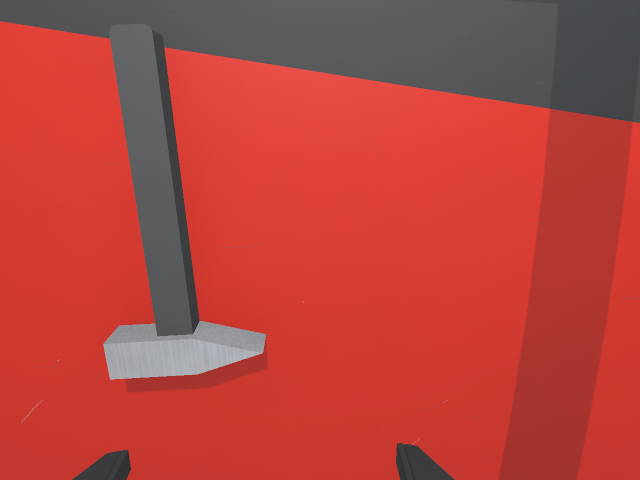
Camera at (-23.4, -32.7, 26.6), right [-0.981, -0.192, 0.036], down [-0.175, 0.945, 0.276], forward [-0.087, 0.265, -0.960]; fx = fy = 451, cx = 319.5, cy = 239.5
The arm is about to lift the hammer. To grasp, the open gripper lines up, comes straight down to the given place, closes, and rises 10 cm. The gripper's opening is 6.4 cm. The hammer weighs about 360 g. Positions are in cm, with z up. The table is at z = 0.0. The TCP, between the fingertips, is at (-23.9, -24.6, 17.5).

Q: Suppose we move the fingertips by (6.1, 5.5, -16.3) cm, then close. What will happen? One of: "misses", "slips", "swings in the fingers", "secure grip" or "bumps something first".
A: secure grip
